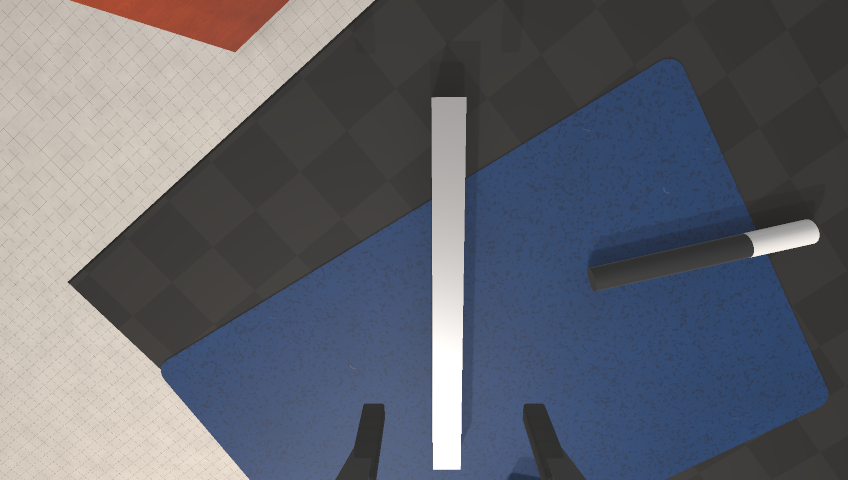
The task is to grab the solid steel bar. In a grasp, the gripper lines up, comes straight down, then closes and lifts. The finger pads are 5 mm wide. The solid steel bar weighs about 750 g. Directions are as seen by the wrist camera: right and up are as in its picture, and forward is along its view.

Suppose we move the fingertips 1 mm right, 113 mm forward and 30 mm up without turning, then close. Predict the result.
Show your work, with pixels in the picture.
Open fingertips: [401, 300] and [487, 300]
Their height above the table: 22 mm
Way in: clear.
Between the pads: nothing. They close 3 mm short of it.
Answer: The fingers miss it, and close on air.

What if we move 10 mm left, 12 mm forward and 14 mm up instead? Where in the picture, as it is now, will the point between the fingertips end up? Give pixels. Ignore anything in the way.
[428, 368]

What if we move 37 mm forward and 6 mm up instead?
[448, 371]

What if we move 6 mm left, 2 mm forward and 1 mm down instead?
[438, 413]

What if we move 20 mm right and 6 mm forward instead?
[500, 406]

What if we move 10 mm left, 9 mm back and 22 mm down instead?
[428, 478]

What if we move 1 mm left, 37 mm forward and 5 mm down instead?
[447, 395]

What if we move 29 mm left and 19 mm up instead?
[380, 365]
